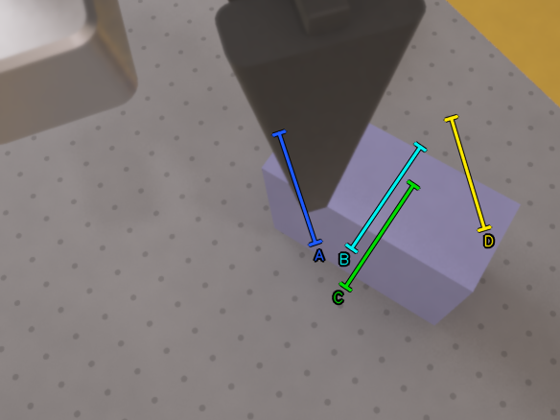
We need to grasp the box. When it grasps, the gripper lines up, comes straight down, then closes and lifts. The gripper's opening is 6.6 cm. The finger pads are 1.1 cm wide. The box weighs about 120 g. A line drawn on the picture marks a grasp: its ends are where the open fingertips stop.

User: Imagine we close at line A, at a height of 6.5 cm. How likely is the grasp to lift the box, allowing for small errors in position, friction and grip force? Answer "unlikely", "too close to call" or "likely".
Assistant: unlikely
